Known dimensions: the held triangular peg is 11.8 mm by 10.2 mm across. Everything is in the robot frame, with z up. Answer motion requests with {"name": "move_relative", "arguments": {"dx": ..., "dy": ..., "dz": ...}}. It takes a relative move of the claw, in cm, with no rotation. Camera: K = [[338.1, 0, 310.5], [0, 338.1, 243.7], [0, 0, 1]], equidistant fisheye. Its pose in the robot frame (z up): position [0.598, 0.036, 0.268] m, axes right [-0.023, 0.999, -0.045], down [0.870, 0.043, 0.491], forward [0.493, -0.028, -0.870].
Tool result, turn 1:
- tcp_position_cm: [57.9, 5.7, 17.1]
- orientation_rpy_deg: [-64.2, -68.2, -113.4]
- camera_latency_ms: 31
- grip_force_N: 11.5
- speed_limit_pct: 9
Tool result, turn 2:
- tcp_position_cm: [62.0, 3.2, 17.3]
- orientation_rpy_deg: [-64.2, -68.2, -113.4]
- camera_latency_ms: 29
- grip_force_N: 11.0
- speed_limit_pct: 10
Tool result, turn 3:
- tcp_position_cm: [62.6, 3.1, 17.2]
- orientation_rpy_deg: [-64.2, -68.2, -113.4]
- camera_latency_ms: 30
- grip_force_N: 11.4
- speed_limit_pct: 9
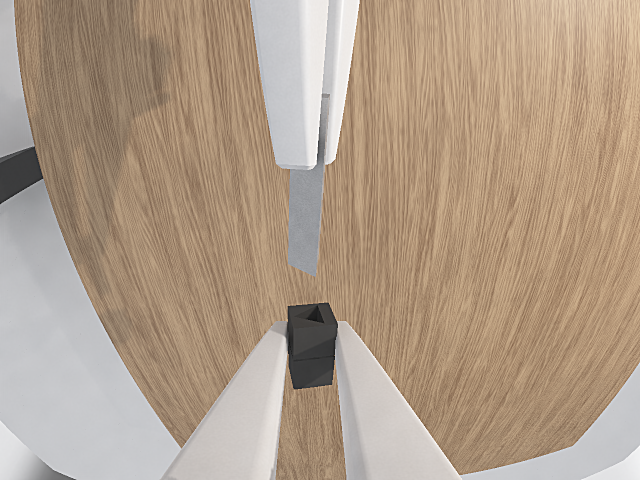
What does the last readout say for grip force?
11.4 N
